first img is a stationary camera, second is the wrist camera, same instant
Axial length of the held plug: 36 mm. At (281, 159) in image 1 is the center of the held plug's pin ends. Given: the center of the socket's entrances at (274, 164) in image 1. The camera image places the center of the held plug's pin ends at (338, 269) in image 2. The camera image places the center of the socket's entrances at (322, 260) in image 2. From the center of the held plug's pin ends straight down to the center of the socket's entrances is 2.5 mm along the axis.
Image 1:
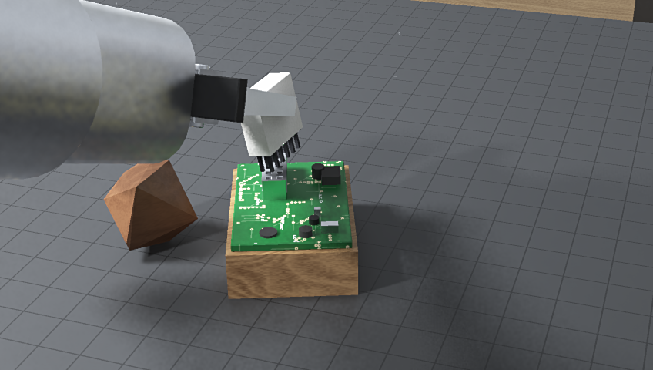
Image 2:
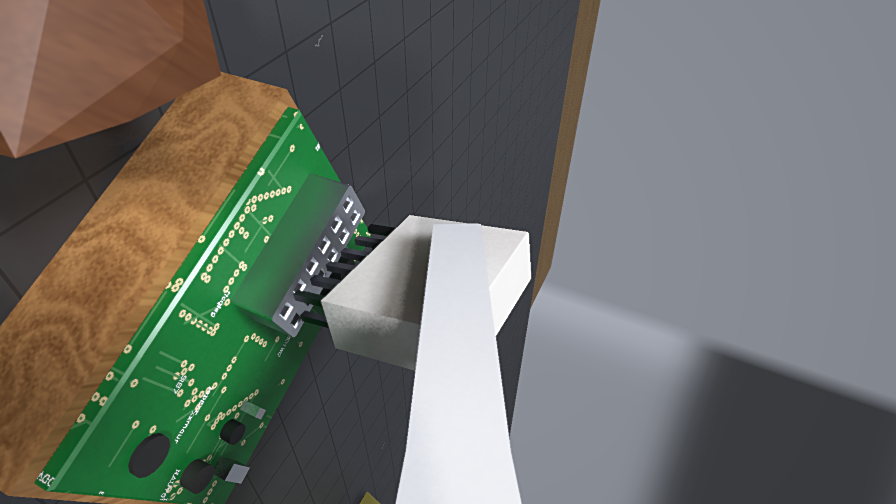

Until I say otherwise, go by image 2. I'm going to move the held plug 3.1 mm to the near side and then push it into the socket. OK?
No. Tilt the held plug's tail end 7 degrees toward the bottom of the picture and 9 degrees to the far side, pivoting on its leading end. Roll it 28 degrees counterclockwise, as seen from its tail end. Then make that move, and slide it straight in.
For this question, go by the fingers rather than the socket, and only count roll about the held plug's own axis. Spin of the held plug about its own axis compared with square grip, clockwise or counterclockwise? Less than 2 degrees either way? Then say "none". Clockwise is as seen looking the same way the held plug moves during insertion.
none
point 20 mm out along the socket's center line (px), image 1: (272, 125)
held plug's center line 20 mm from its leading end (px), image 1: (271, 119)
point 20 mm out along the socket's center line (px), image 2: (408, 292)
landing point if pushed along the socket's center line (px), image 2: (328, 265)
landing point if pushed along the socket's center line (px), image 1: (281, 164)
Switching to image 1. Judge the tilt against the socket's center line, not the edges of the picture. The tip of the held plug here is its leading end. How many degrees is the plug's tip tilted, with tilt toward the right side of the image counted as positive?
11°
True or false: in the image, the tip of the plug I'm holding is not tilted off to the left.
True
